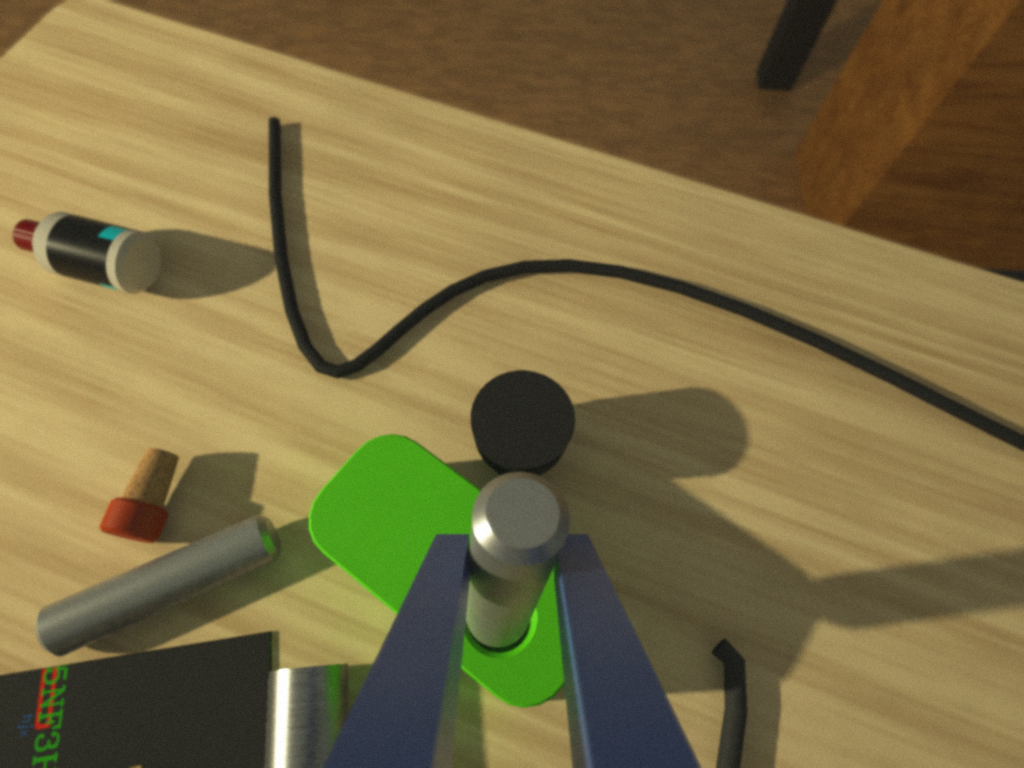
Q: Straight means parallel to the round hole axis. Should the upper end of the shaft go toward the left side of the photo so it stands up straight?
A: Yes

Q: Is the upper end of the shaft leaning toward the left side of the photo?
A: No

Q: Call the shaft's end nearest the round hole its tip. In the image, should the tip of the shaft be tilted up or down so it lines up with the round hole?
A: up

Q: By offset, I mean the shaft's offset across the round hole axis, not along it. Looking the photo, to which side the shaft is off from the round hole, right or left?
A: Left

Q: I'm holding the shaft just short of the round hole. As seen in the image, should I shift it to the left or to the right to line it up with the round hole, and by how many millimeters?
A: To the right, 0.7 mm

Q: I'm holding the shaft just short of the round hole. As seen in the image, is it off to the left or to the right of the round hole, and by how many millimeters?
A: To the left, 0.7 mm
